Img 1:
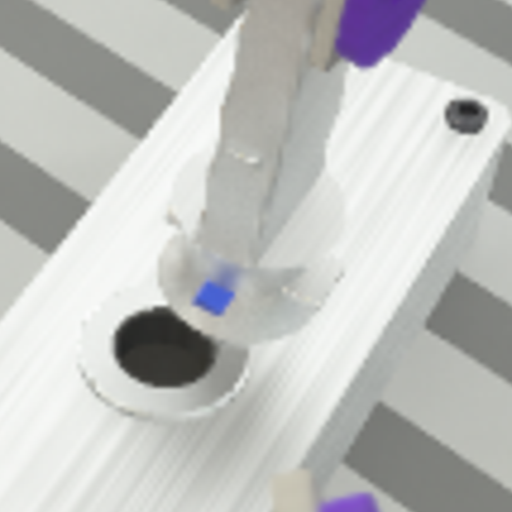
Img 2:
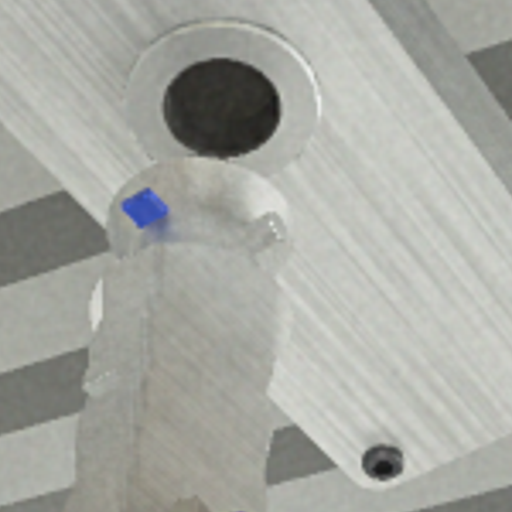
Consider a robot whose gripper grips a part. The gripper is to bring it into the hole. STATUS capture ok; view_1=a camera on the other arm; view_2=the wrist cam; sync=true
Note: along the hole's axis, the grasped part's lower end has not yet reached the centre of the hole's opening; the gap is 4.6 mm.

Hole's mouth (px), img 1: (164, 347)
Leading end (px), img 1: (231, 313)
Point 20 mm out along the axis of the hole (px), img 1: (178, 233)
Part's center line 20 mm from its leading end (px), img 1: (261, 196)
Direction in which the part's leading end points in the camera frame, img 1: [-0.07, 0.61, 0.79]
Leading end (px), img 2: (204, 192)
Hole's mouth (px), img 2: (221, 109)
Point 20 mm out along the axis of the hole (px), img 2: (213, 225)
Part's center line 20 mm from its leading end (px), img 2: (190, 326)
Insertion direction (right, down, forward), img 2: [-0.03, -0.68, 0.74]
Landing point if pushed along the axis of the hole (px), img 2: (207, 167)
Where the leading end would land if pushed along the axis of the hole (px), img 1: (227, 338)

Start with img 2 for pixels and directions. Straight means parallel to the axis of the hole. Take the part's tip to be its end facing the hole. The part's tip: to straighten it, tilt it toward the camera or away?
Away, by 3.1°.

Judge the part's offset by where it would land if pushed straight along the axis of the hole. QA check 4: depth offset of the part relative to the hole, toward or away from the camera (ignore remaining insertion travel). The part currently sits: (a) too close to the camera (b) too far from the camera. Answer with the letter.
b

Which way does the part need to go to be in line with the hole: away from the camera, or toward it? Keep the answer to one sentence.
It needs to go toward the camera.

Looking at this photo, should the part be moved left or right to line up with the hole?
It should be moved right.

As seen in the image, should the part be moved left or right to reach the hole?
Right
